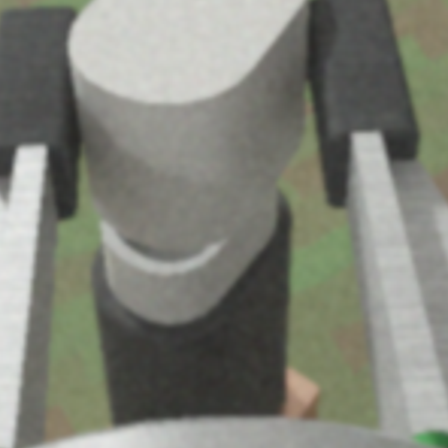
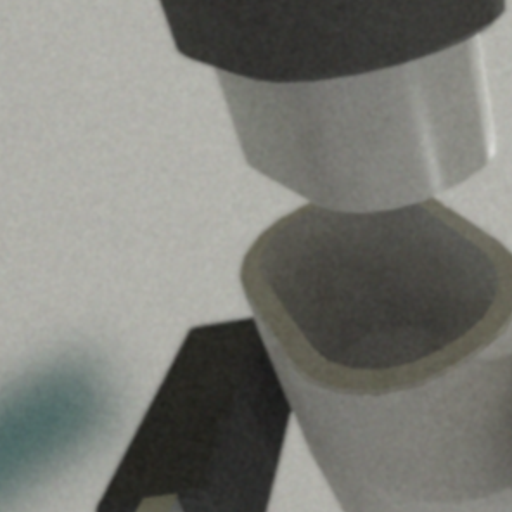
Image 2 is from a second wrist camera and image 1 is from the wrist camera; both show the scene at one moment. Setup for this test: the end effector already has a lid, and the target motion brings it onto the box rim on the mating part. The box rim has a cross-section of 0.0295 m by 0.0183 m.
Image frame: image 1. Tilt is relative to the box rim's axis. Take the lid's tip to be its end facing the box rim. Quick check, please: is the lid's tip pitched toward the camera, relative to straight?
Yes

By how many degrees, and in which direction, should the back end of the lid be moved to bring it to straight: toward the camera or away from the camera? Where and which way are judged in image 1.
3.1°, toward the camera

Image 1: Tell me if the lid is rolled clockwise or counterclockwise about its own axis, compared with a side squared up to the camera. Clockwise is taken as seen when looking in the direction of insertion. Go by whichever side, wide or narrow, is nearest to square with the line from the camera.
Clockwise

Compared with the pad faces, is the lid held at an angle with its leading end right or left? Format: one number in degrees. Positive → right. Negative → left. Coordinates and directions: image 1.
+0.5

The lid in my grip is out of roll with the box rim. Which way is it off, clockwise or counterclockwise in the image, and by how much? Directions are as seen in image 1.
Counterclockwise, by 7.3°.

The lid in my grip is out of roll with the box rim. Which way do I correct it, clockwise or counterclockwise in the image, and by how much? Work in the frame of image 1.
Clockwise, by 7.3°.

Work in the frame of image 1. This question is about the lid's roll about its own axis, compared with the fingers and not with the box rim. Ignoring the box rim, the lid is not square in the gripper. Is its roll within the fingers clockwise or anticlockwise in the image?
Clockwise

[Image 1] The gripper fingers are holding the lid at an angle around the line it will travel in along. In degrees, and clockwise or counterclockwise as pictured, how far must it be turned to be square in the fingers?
31.5 degrees, counterclockwise

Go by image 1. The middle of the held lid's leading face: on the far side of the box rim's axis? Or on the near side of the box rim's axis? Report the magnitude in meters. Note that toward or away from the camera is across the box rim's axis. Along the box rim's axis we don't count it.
0.003 m to the near side
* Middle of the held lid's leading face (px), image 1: x=200, y=152
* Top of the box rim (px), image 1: x=190, y=191
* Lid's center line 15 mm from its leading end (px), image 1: x=195, y=70
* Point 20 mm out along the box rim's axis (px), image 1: x=186, y=96
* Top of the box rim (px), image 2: x=361, y=145
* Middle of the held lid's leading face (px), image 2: x=370, y=263
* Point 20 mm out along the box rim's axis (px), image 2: x=401, y=307
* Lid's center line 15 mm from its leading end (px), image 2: x=401, y=369
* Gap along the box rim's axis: 0.012 m
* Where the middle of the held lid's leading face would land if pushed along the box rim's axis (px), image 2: x=342, y=160
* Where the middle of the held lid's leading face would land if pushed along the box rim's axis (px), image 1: x=202, y=206
